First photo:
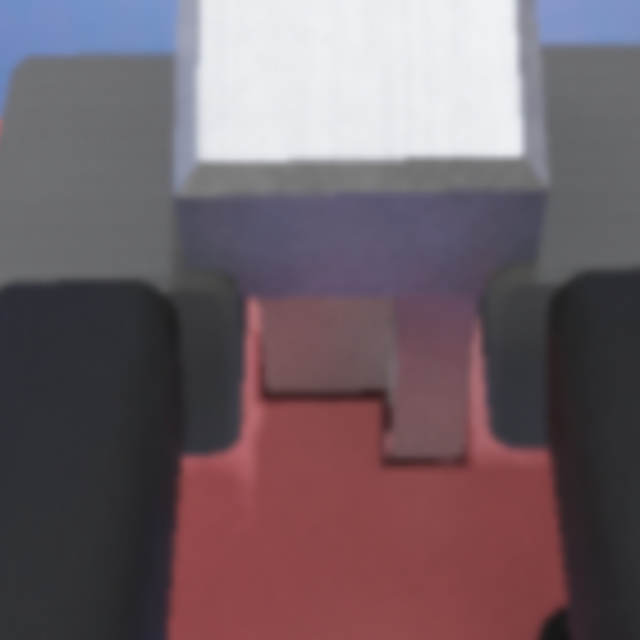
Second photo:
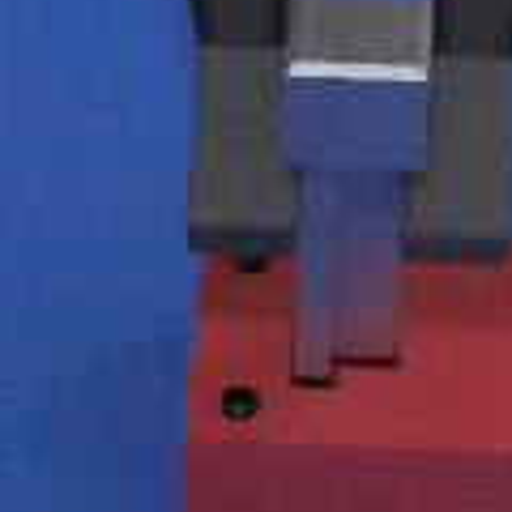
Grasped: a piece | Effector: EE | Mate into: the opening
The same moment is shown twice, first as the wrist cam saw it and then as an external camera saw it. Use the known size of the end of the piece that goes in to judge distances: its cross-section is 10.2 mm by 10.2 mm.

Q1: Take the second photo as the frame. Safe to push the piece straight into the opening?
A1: Yes. It's lined up and straight, so slide it straight in.
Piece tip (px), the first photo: (363, 367)
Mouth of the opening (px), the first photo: (361, 364)
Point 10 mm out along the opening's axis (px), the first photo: (360, 294)
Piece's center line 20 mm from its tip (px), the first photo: (361, 217)
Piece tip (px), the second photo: (345, 351)
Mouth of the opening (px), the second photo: (346, 354)
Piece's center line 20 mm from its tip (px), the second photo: (352, 192)
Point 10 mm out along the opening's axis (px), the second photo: (349, 275)
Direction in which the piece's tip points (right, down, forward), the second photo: [-0.05, 0.88, 0.47]
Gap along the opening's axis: 0.2 mm
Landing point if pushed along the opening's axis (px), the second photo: (345, 352)
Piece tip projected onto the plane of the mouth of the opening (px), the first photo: (363, 368)
